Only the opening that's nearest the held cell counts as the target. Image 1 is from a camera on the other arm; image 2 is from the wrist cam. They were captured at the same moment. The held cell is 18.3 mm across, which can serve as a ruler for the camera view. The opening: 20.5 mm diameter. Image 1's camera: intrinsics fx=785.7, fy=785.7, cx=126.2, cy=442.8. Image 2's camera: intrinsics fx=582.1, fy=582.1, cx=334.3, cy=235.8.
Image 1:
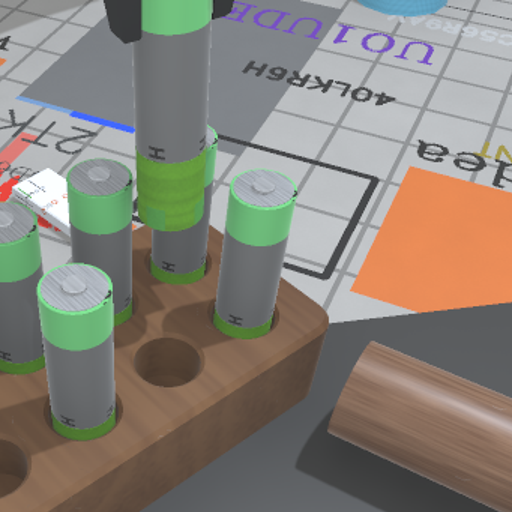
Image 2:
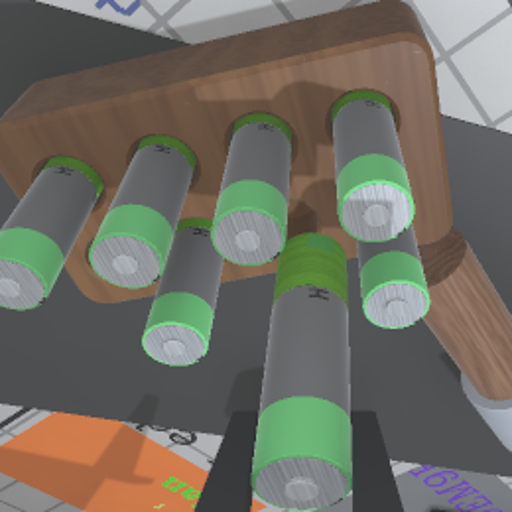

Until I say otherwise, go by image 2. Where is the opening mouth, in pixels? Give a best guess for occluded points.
[288, 226]

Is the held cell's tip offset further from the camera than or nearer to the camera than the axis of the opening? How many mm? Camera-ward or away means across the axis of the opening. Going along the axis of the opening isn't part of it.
18.0 mm nearer

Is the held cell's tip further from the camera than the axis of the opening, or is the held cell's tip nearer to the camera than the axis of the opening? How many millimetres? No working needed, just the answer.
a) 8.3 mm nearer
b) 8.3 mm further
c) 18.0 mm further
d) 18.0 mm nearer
d

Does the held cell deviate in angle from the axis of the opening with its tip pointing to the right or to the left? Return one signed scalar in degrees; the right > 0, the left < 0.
2

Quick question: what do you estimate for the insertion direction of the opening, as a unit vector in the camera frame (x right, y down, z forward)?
[-0.03, -0.61, 0.79]

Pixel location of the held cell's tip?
[312, 259]

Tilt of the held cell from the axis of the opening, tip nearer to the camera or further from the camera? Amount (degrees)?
1° further

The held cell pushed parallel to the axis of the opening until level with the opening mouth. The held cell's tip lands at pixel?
[312, 181]

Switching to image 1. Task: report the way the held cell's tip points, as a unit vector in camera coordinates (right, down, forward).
[0.04, 0.61, 0.79]

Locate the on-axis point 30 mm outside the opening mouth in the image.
[171, 283]

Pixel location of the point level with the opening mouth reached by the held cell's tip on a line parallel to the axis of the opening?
[165, 313]

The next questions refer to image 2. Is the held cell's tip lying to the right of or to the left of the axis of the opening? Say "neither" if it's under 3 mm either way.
Right

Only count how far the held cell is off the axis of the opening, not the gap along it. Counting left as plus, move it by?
7.5 mm

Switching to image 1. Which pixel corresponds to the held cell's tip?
[170, 211]

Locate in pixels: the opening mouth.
[167, 359]

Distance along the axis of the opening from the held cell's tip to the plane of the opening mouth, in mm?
38.8 mm

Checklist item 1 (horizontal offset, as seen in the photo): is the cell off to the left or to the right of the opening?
Left

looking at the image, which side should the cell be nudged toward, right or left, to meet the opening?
right

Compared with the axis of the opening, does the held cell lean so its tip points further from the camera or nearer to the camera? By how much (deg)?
0°

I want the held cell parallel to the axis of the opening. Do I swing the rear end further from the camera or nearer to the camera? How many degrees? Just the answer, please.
0°
